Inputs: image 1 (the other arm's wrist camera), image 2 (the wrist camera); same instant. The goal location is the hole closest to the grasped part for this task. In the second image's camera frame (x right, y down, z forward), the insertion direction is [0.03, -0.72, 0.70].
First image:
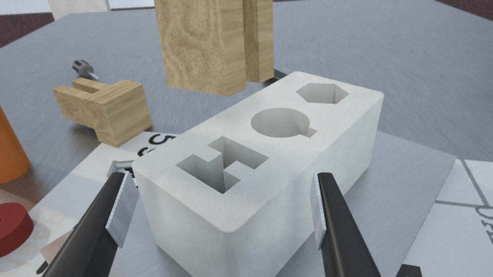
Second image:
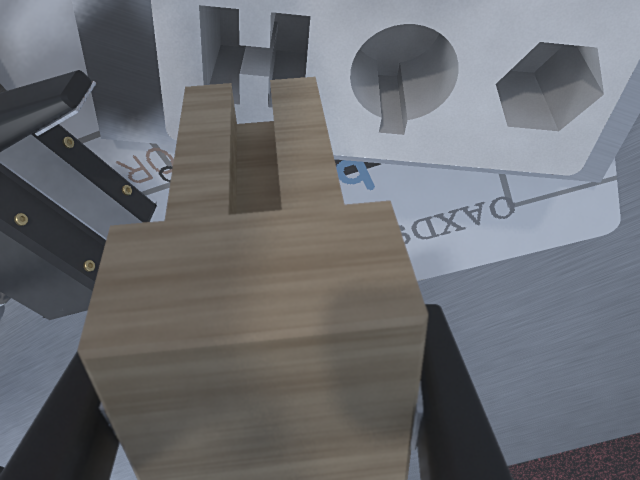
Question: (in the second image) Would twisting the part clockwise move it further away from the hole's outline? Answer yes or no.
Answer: No

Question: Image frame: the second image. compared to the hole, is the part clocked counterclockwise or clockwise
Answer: counterclockwise

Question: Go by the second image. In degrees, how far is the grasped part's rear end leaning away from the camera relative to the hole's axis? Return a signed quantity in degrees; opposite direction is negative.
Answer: -7.3

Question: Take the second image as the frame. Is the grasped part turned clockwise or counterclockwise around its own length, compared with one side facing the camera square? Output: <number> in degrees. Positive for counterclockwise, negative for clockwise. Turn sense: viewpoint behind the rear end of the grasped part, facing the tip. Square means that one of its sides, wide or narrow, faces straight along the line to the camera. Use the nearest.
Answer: +3.5

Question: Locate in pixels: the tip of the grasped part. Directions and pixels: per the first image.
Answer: (221, 81)

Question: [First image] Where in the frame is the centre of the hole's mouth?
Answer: (222, 161)

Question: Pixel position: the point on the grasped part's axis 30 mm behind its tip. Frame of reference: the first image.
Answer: (216, 19)

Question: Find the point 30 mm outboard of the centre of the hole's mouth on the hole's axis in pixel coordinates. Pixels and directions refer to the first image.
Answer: (217, 116)

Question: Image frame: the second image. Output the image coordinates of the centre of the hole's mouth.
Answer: (254, 61)

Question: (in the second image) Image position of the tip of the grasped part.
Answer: (257, 138)

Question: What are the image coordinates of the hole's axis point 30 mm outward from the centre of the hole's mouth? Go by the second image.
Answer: (245, 106)

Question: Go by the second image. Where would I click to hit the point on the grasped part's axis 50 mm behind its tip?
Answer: (262, 239)

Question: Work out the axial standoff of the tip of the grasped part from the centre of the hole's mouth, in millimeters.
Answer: 48 mm

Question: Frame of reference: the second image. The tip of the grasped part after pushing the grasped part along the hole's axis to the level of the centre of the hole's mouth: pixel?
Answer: (269, 62)

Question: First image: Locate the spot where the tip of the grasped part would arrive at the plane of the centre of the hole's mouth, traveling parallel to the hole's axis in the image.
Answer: (229, 156)
